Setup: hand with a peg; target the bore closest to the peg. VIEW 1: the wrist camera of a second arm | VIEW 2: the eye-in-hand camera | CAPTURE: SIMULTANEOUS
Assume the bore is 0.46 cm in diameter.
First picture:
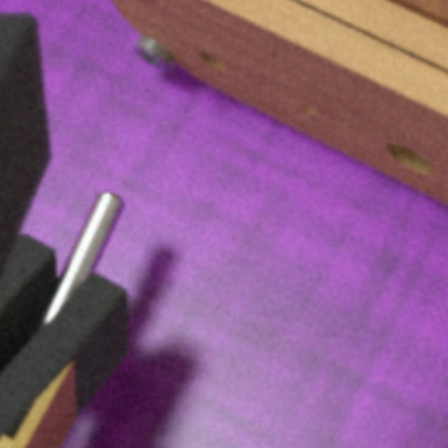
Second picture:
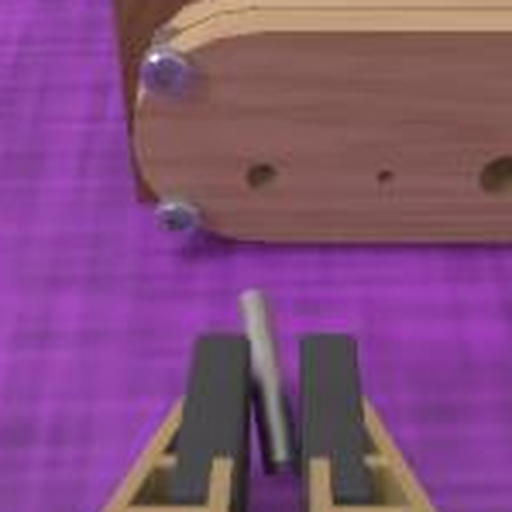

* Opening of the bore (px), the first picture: [212, 61]
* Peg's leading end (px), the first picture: [113, 195]
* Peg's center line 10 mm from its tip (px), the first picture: [82, 261]
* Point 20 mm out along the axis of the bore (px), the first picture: [138, 174]
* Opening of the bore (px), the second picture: [262, 177]
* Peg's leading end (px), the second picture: [252, 298]
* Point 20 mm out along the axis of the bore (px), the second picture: [259, 281]
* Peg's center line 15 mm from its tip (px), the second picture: [269, 394]
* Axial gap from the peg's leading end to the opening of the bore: 24.5 mm
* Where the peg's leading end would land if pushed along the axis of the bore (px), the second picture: [256, 168]
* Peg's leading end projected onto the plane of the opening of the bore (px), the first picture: [206, 55]

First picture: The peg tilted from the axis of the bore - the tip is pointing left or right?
Left

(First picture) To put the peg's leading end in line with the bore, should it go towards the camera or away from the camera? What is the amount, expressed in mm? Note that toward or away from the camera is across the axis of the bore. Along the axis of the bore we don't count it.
1.1 mm away

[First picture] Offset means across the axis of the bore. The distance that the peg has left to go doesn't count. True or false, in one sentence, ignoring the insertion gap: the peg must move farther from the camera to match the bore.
True, it must move farther from the camera.

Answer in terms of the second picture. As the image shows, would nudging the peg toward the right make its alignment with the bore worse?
No

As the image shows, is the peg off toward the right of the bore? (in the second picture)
No
